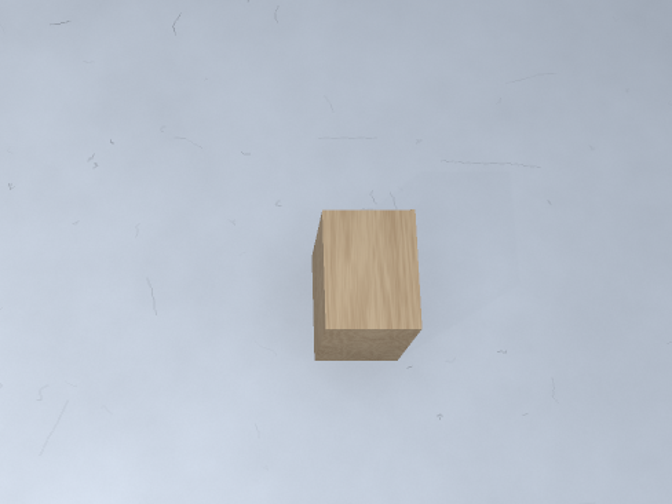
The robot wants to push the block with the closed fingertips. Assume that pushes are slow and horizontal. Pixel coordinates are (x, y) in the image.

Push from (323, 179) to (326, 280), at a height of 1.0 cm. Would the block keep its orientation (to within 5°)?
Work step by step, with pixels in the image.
In the image, it goes mostly down.
The center of mass is at (362, 289). Projected to the push's height, it's at (356, 301).
The push's line passes left of the center of mass.
Pushing down, left of the center of mass, turns it counterclockwise.
Answer: No
